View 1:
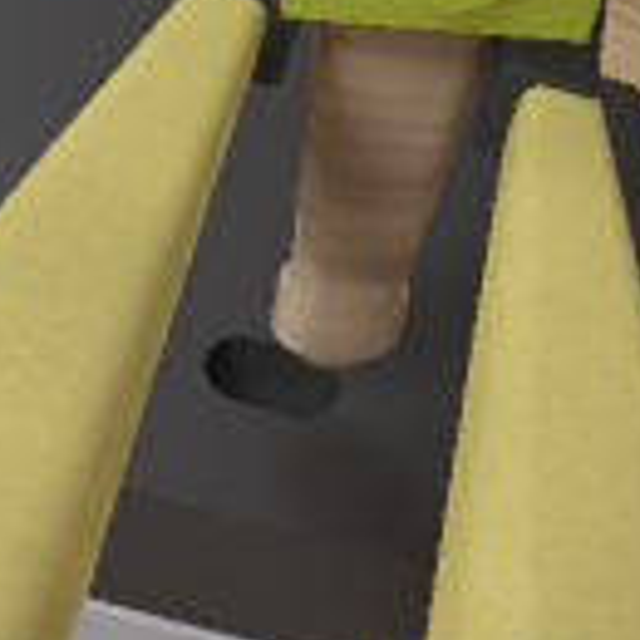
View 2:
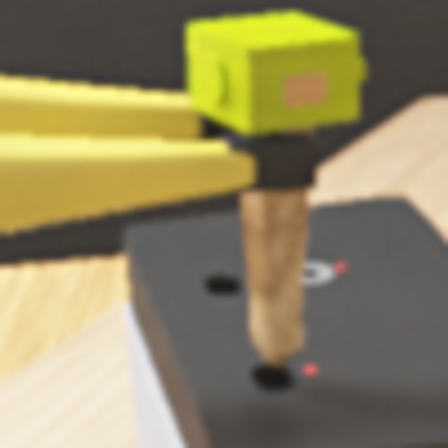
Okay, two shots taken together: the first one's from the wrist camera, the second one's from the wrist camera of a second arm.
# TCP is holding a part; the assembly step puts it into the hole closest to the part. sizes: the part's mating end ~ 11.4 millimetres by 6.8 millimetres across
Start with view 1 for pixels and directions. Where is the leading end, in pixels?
(329, 353)
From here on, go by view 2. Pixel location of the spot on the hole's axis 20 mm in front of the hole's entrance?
(268, 277)
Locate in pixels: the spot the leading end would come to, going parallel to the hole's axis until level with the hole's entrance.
(278, 387)
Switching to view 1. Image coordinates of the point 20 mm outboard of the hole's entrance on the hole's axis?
(308, 229)
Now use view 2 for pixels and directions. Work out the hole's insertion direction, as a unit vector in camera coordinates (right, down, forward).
[0.03, 0.92, 0.40]
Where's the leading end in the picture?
(276, 360)
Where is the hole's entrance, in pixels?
(274, 376)
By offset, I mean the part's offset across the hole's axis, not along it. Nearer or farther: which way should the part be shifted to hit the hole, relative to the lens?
Farther
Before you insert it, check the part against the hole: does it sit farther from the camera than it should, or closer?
Closer
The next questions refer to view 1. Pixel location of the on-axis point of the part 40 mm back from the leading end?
(407, 6)
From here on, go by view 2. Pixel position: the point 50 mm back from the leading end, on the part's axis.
(272, 89)
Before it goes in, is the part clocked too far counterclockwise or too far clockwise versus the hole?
counterclockwise
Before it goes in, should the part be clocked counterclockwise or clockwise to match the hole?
clockwise
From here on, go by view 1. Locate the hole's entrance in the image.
(272, 375)
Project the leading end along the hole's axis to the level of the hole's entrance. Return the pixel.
(320, 390)
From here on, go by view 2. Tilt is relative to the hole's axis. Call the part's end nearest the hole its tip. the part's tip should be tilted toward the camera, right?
no
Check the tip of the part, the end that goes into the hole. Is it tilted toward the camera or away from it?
Toward the camera
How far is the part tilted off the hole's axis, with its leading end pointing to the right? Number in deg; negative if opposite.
-2.1
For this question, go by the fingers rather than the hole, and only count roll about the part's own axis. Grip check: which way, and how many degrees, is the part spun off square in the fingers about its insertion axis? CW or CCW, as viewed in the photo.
CCW 14.5°
